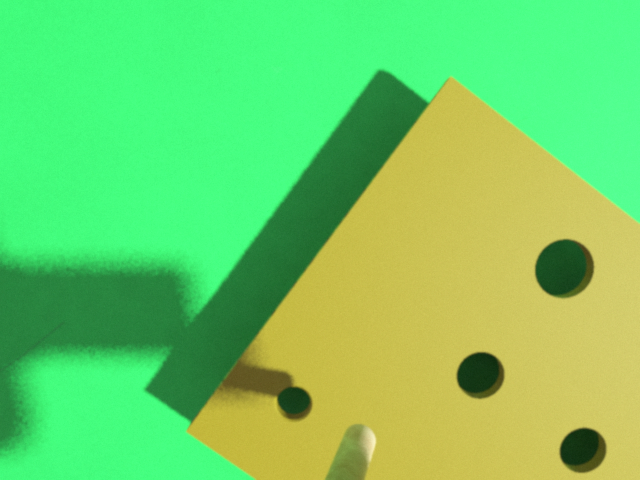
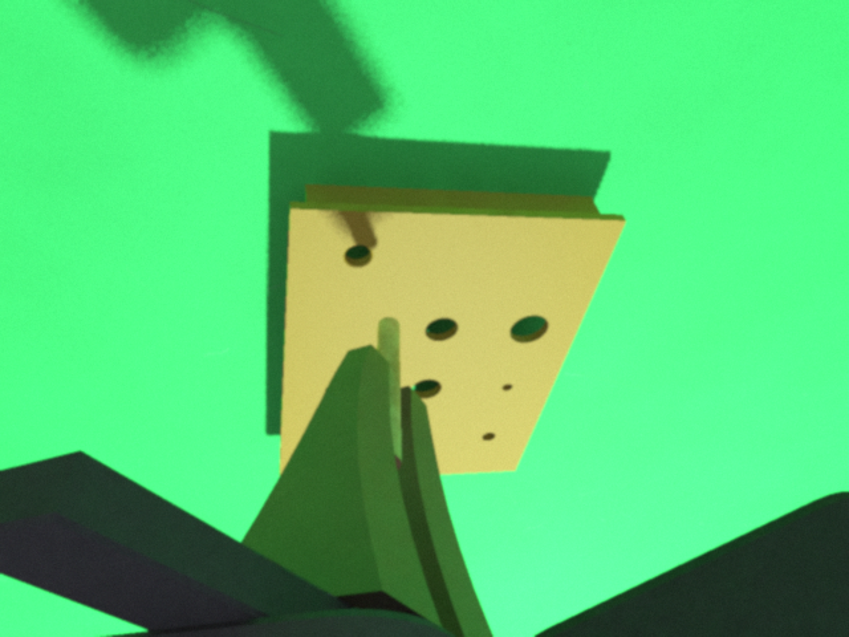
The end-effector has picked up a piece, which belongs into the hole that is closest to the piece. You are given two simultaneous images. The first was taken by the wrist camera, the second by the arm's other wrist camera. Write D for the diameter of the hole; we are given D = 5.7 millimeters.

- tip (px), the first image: (359, 439)
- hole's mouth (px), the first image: (293, 403)
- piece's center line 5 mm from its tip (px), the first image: (353, 456)
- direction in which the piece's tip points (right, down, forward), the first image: [0.24, -0.11, 0.97]
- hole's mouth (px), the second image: (358, 256)
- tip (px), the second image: (388, 326)
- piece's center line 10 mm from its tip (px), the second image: (388, 354)
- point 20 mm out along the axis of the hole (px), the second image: (368, 324)
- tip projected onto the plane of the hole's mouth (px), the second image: (381, 284)
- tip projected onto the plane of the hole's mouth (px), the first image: (352, 402)
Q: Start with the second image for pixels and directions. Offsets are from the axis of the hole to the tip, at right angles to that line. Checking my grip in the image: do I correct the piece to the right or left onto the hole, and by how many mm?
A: Left, 3.9 mm
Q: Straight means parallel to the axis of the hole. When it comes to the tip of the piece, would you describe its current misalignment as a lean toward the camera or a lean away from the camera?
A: Away
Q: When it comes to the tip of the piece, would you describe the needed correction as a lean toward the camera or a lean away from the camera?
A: Toward
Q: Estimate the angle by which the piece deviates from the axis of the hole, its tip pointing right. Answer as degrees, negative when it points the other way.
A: 6
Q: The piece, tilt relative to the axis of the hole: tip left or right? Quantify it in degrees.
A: 6° right
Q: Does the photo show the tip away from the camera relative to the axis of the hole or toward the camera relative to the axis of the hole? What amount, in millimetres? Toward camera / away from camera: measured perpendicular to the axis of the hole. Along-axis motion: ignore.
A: 8.9 mm away
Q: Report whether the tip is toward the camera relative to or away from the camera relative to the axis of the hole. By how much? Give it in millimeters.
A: 8.9 mm away
